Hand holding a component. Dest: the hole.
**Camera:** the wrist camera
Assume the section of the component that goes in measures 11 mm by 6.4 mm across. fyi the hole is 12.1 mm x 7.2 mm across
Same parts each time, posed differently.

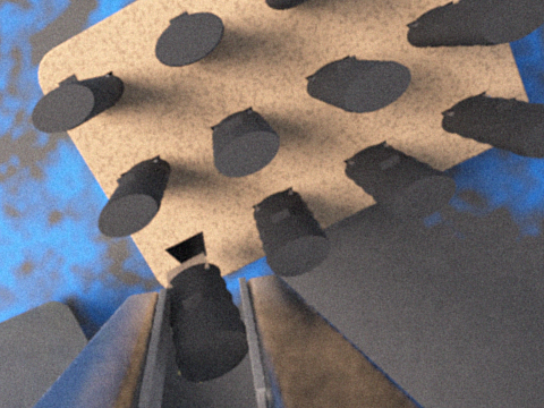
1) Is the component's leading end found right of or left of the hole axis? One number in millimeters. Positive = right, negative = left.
0

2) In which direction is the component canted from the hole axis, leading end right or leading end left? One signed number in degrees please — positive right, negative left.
-7.8

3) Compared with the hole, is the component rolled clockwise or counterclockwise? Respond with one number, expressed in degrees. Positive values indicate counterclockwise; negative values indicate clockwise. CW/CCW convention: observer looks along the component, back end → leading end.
-0.8

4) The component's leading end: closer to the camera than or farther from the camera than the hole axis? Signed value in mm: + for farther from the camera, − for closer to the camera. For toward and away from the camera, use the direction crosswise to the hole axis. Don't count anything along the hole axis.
0
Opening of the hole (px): [189, 251]
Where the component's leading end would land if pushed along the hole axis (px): [190, 251]

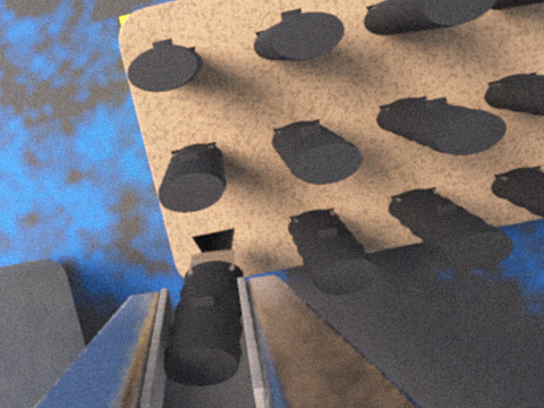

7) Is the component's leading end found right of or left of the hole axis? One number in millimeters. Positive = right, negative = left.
0

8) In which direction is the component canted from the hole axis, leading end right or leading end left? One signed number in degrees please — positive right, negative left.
4.5

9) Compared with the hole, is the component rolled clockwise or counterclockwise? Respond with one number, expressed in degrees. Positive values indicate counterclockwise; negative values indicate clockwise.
-3.6

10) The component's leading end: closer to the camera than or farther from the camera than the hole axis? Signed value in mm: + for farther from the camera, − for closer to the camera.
0
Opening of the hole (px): [215, 244]
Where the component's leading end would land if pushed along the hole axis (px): [215, 244]

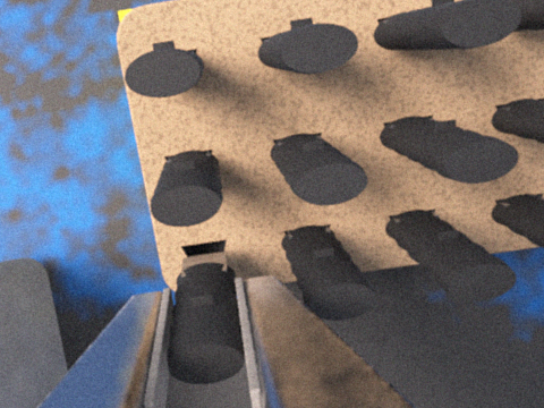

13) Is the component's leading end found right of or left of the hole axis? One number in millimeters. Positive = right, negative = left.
0

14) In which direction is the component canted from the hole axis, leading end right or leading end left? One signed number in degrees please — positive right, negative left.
0.0

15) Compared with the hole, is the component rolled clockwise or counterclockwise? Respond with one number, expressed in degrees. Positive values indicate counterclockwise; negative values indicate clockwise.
0.0

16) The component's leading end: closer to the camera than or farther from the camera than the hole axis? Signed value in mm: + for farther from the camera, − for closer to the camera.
0
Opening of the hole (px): [205, 255]
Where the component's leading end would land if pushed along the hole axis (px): [205, 255]
